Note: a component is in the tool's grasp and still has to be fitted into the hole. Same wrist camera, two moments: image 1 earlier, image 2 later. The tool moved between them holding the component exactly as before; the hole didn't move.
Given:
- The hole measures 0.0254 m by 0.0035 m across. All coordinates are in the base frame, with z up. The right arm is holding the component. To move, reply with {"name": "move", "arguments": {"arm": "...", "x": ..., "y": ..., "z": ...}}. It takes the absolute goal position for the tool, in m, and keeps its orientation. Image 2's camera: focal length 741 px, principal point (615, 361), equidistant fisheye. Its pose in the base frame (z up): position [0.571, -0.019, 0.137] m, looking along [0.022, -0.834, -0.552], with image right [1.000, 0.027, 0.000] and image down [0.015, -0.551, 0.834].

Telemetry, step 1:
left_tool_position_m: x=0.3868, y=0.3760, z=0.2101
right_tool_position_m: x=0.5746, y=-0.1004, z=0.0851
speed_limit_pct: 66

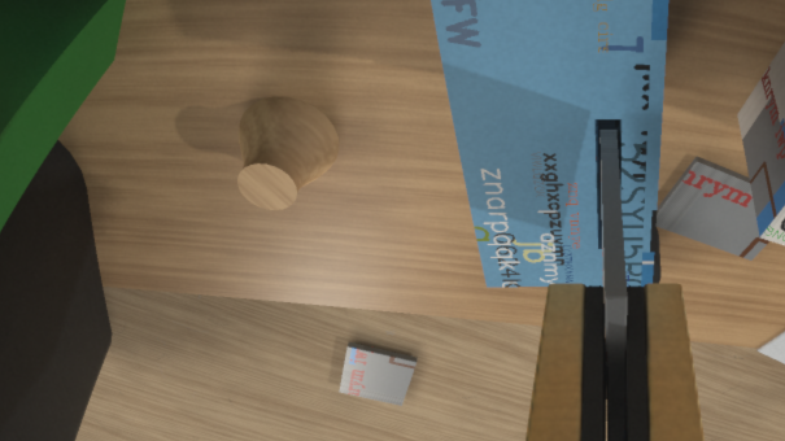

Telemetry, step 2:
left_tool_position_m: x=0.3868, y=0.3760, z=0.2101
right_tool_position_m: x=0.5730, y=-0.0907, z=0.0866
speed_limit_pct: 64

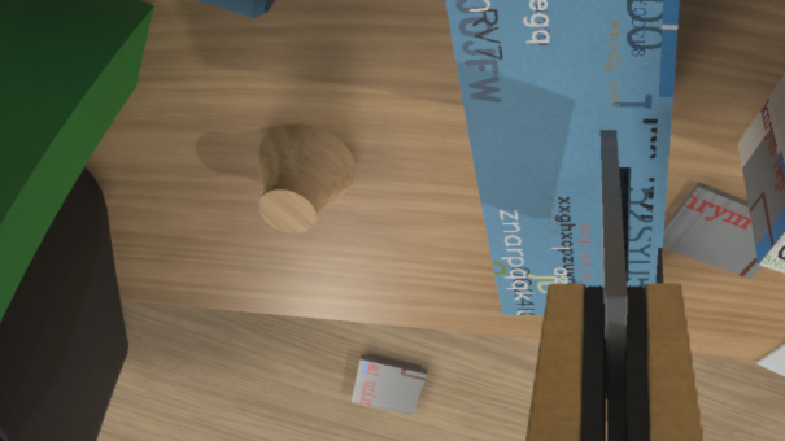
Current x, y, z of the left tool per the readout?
x=0.3868, y=0.3760, z=0.2101

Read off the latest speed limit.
64%

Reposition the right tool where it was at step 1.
{"name": "move", "arguments": {"arm": "right", "x": 0.5746, "y": -0.1004, "z": 0.0851}}
